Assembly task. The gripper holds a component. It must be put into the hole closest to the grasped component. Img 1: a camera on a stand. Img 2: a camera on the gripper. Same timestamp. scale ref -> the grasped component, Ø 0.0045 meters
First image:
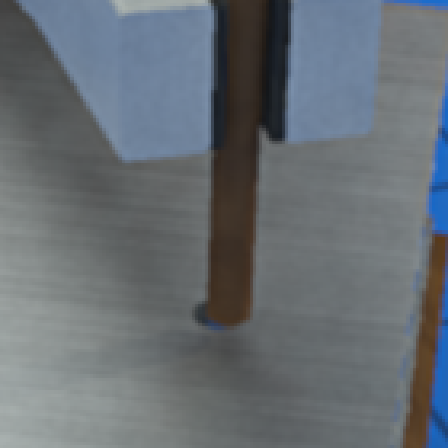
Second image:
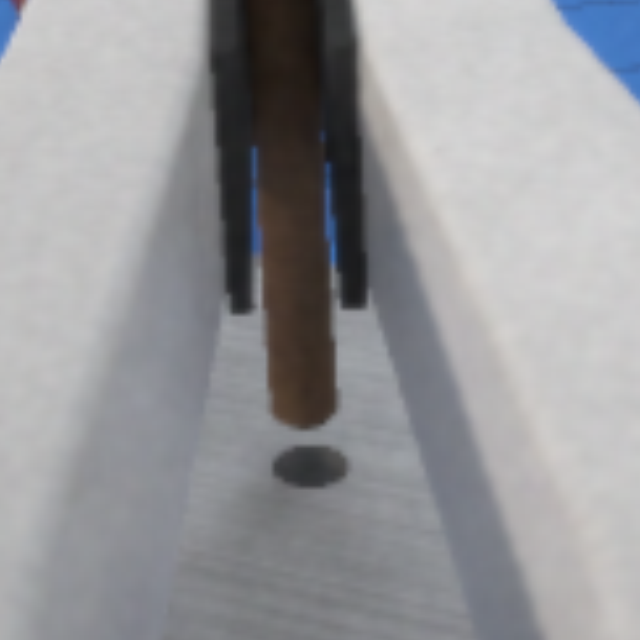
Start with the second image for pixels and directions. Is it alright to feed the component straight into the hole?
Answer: Not yet. Shift the component 3 mm toward the viewer. Then guide it straight in.
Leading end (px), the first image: (228, 318)
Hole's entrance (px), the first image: (217, 314)
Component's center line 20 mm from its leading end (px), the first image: (236, 146)
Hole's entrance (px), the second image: (310, 466)
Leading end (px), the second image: (304, 417)
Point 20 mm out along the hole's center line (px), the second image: (294, 185)
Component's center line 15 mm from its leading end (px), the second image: (292, 211)
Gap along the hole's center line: 2 mm
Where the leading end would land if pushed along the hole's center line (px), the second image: (305, 439)
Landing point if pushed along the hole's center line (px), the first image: (227, 332)
